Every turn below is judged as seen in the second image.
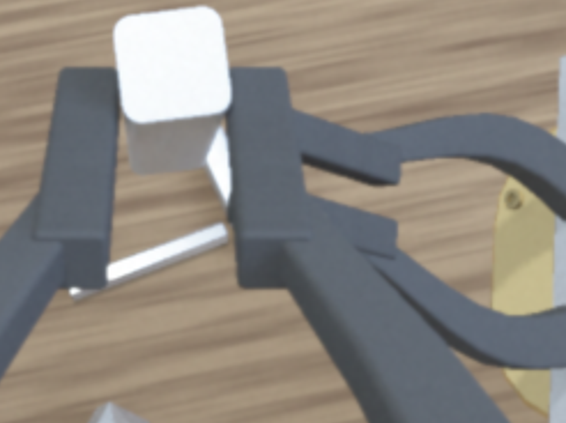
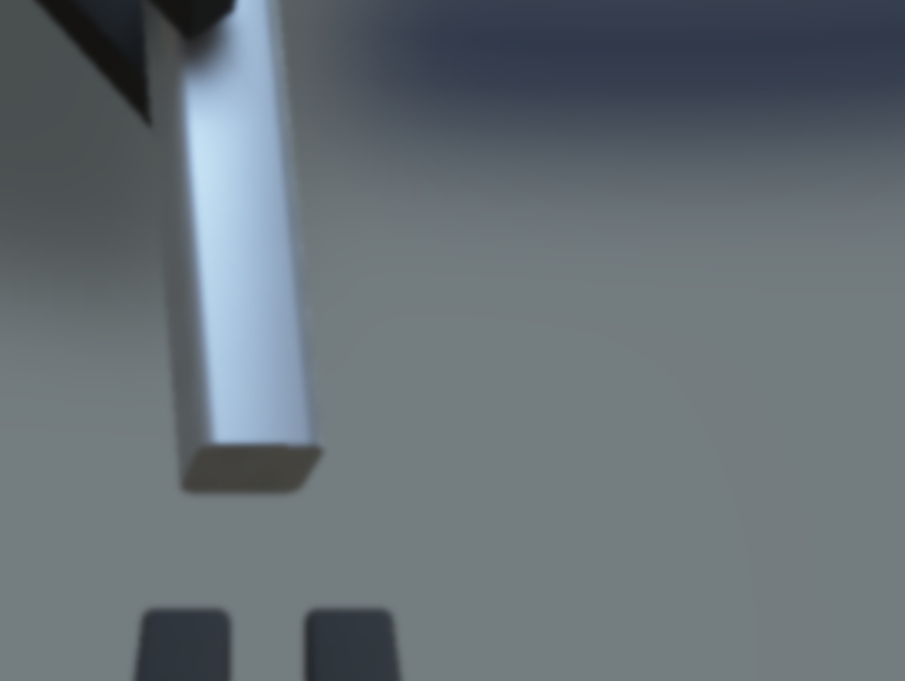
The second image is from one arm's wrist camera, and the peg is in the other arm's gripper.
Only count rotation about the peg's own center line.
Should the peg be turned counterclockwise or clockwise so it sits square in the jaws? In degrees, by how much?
Counterclockwise, 7 deg
